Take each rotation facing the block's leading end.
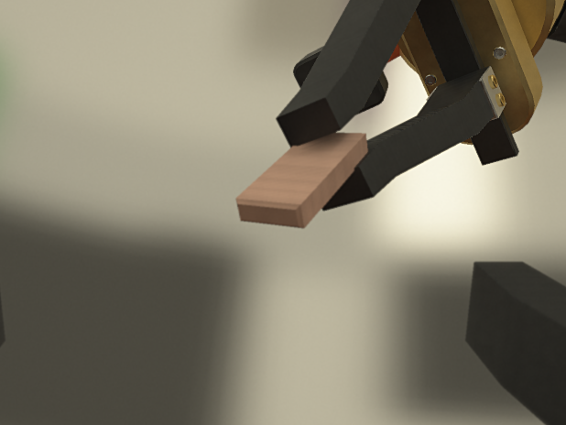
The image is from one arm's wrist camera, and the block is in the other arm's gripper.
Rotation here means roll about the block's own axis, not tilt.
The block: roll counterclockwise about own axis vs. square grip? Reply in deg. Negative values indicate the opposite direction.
-21

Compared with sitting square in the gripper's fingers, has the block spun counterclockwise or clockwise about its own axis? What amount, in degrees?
Clockwise, 21 degrees
